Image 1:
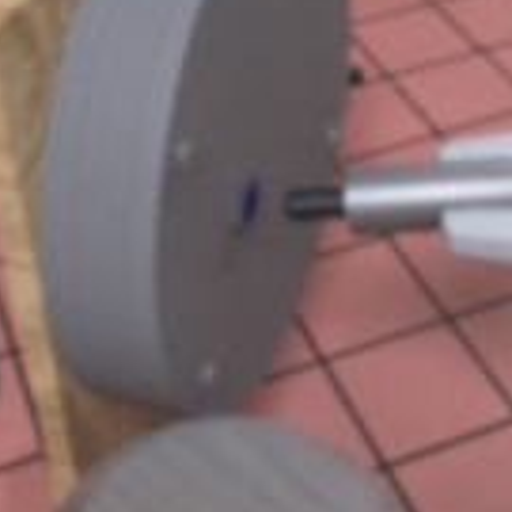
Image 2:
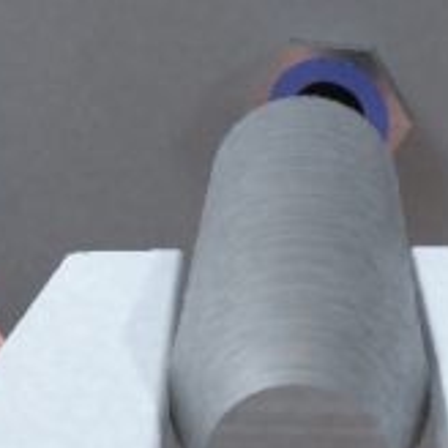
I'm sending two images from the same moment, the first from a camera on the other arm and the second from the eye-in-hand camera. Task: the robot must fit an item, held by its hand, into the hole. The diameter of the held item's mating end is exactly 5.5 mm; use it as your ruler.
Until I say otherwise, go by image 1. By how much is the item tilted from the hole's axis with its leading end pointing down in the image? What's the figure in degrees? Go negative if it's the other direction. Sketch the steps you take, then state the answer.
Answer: Leading end at (286, 206)
30 mm back along its center line: (461, 194)
If it were straight, that would be at (457, 240)
The difference has a component of 45.7 px up in the image
At about 6.07 px/mm, that's 45.7 / 6.07 = 7.5 mm
Its tail end leans asin(7.5 / 30) = 14° that way, so its leading end points down in the image
Answer: 14
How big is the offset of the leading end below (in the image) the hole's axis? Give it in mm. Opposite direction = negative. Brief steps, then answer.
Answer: Leading end at (286, 206), hole at (250, 204)
Gap along the axis ≈ 6.8 mm
Pushed straight in, it lands at (249, 198)
Its miss has a component of 5.8 px up in the image
Scale that way ≈ 5.8 px/mm
Offset = 5.8 / 5.8 = 1.0 mm
Answer: -1.0
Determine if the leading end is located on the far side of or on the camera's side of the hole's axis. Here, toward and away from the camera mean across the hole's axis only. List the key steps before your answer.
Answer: Image 1: leading end at (286, 206), hole at (250, 204)
Image 2: leading end at (305, 136), hole at (327, 116)
Let g be the gap along the axis, d the offset away from image 1's camera, and s the offset downward in image 1
s ≈ -1.0 mm
In image 1 it looks 6.2 mm out along the axis: 0.95 g + 0.31 d = 6.2
In image 2 it looks -0.6 mm across the axis (right is positive): 0.98 d - 0.2 s = -0.6
Solving: g = 6.8 mm, d = -0.8 mm
Answer: Camera's side
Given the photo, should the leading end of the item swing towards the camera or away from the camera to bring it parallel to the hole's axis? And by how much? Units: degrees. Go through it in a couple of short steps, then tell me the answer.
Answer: If it were straight, the item would be seen about 74° from end-on
It's seen about 80° from end-on
Its tail end leans 80 - 74 = 6° away from the camera, so its leading end points towards the camera
Answer: Away, 6 deg
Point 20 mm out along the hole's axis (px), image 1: (359, 226)
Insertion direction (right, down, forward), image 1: [-0.93, -0.14, 0.34]
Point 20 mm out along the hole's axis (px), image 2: (250, 238)
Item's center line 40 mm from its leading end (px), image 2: (298, 400)
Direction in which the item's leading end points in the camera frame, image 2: [0.03, -0.14, 0.99]
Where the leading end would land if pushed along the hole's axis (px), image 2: (328, 100)
